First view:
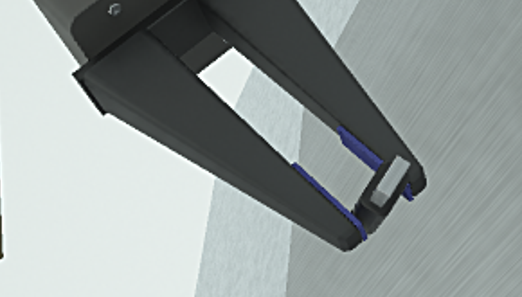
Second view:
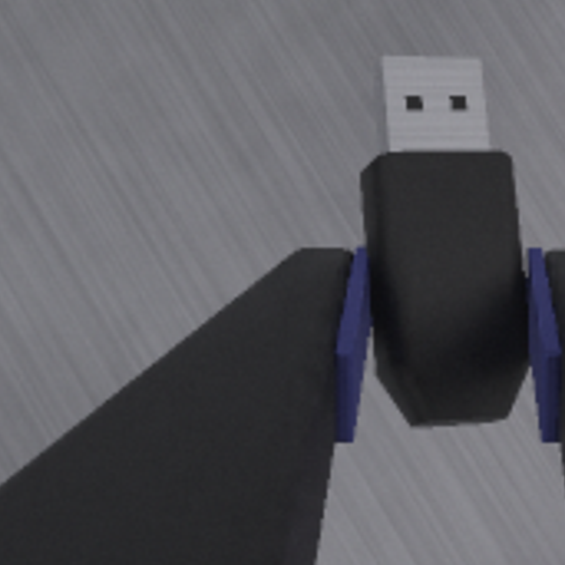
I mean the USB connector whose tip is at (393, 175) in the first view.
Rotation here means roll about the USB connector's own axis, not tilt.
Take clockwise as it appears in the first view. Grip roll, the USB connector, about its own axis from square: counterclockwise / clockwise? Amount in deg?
Counterclockwise, 17°
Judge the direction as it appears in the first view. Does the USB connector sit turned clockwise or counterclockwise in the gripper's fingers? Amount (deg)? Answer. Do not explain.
Counterclockwise, 17°
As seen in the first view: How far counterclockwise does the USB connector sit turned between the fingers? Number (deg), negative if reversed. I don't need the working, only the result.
17
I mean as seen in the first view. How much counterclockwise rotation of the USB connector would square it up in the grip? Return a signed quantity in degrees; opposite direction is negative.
-17
